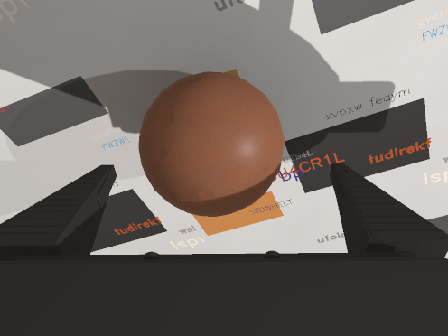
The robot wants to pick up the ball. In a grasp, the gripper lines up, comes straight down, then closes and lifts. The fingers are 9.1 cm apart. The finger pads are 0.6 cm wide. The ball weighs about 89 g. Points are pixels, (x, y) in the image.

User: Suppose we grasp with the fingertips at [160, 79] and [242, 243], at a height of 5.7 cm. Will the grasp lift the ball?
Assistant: No
